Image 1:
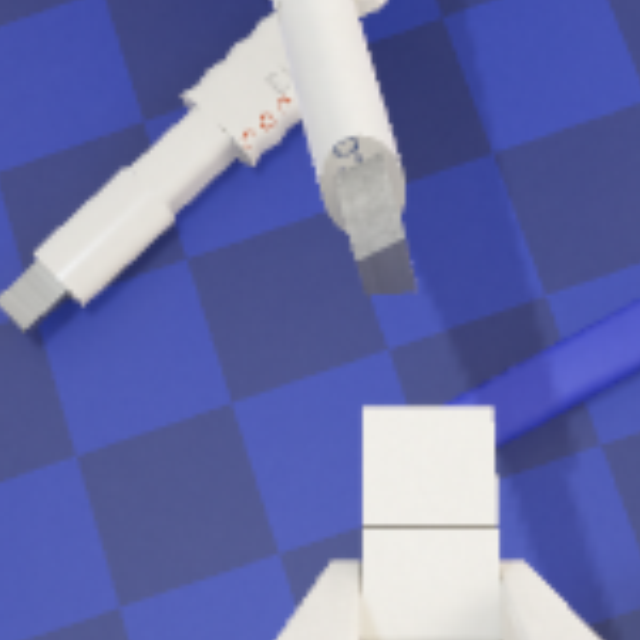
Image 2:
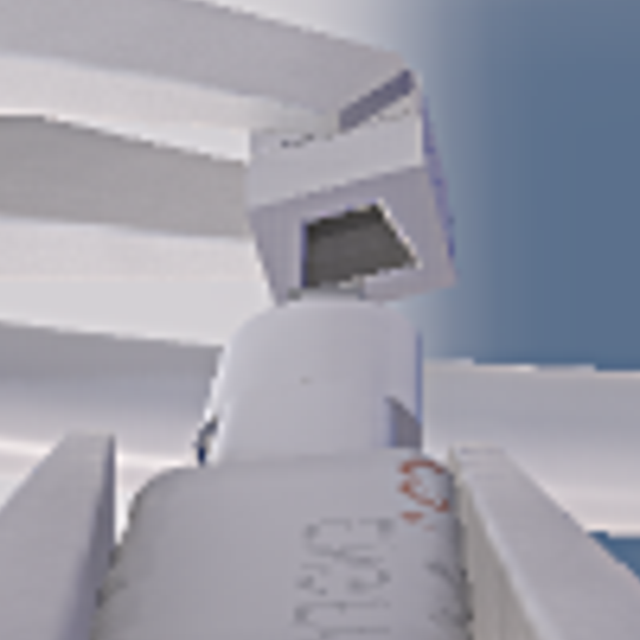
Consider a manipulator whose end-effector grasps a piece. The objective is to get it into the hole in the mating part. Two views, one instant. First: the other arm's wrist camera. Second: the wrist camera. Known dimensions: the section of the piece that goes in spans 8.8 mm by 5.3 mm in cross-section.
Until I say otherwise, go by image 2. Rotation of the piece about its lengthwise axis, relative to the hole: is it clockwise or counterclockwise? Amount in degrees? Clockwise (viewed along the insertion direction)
clockwise, 10°
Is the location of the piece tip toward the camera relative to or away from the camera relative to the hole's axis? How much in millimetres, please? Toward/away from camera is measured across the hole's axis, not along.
toward, 3.3 mm
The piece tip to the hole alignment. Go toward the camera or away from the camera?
away
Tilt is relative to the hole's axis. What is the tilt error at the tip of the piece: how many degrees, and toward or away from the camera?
11° away from the camera
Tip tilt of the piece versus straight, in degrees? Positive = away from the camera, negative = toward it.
+11°
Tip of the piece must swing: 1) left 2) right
1
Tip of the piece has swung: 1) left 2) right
2
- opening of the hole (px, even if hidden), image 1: (425, 457)
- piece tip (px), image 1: (386, 271)
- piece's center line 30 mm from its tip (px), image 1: (330, 64)
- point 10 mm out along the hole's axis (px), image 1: (424, 371)
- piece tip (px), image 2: (327, 317)
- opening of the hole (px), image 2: (351, 247)
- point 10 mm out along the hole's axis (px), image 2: (352, 295)
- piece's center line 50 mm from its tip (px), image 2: (299, 512)
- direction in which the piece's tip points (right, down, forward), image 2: [0.09, -0.31, 0.95]
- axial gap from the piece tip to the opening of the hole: 21.4 mm
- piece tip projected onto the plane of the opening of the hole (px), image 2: (328, 212)
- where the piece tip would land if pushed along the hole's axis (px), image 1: (386, 450)
